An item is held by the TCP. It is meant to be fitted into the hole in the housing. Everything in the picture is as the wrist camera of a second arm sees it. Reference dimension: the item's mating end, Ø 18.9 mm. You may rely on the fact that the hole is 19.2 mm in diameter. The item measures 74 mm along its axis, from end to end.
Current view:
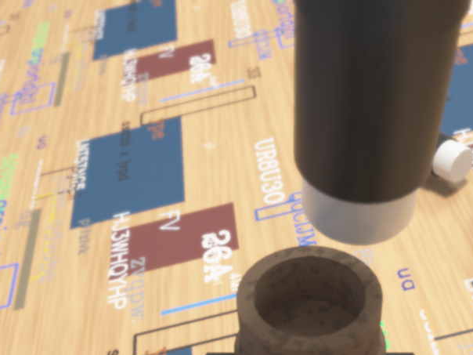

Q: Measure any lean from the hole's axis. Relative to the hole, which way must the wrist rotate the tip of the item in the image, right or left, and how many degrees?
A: Right, 2 degrees

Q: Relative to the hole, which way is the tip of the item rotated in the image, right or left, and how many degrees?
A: Left, 2 degrees

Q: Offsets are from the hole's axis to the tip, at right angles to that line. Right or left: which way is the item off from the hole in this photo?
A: It's off to the right.

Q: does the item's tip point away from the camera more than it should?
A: yes

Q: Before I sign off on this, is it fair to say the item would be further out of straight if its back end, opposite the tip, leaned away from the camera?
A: No

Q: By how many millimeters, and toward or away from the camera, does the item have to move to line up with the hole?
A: 9.4 mm toward the camera.

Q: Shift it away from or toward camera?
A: Toward
